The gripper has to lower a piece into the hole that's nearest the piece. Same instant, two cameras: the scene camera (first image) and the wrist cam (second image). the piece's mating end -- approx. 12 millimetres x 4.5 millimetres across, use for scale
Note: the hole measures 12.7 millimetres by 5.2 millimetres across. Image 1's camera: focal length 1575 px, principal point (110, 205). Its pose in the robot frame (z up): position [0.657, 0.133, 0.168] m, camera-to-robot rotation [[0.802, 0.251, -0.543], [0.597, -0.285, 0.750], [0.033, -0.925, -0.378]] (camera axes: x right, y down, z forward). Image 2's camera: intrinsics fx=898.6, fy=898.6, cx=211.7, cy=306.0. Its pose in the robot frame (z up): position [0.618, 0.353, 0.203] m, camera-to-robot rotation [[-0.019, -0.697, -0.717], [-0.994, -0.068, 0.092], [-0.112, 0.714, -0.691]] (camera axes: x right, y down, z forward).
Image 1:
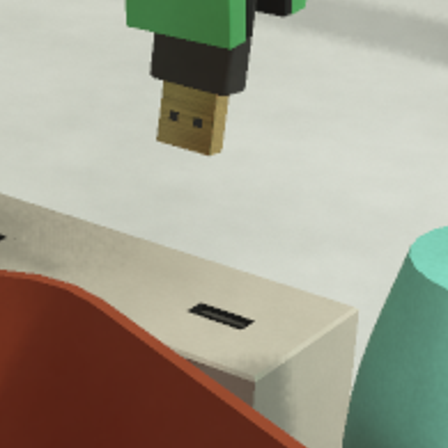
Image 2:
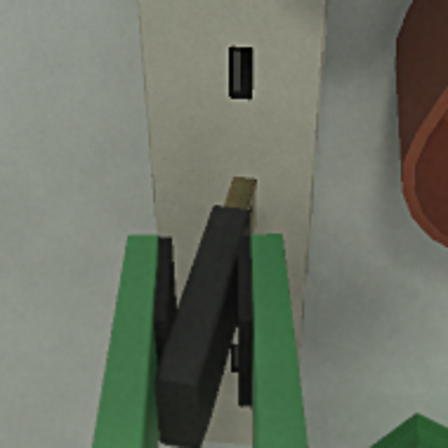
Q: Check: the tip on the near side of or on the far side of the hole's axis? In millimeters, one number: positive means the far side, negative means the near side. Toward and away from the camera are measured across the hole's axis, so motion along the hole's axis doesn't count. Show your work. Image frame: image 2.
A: Image 2: tip at (244, 201), hole at (240, 73)
Image 1: tip at (188, 147), hole at (220, 316)
Let g be the gap along the axis, d the offset away from image 2's camera, and s the offset to the right in image 2
s ≈ 4.7 mm
In image 2 it looks 23.4 mm out along the axis: 0.52 g + 0.85 d - 0.02 s = 23.4
In image 1 it looks 31.0 mm out along the axis: 0.9 g + 0.27 d - 0.35 s = 31.0
Solving: g = 34.3 mm, d = 6.7 mm
Answer: 6.7

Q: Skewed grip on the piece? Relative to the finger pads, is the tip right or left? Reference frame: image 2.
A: Right

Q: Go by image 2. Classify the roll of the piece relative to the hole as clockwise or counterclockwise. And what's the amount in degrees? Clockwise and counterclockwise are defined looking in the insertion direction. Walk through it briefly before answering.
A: Across its tip, its midline runs from (233, 200) to (256, 203)
Matched to the hole, that would run from (233, 200) to (256, 203)
So it's rolled about 0°
Answer: 0°

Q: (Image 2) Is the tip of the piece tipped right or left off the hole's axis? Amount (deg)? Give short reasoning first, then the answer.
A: Tip at (244, 201)
50 mm back along its center line: (183, 400)
If it were straight, that would be at (216, 406)
The difference has a component of 34.1 px left
At about 6.47 px/mm, that's 34.1 / 6.47 = 5.3 mm
Its back end leans asin(5.3 / 50) = 6° that way, so its tip points right
Answer: Right, 6°

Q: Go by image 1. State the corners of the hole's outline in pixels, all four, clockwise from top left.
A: (185, 311), (200, 302), (255, 321), (241, 330)

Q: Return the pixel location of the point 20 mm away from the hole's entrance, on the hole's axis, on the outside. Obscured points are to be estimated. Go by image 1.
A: (227, 221)

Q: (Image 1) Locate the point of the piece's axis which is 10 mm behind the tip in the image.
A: (195, 95)

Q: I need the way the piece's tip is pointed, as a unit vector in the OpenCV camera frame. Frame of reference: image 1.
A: [-0.10, 0.95, 0.30]

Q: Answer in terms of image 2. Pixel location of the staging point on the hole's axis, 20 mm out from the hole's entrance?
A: (231, 127)

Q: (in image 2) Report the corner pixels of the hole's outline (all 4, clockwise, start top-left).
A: (228, 46), (253, 47), (252, 99), (228, 98)

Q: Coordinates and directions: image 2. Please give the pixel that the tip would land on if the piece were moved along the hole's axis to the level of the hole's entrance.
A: (258, 102)

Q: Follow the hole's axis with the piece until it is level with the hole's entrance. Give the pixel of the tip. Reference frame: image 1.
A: (179, 312)
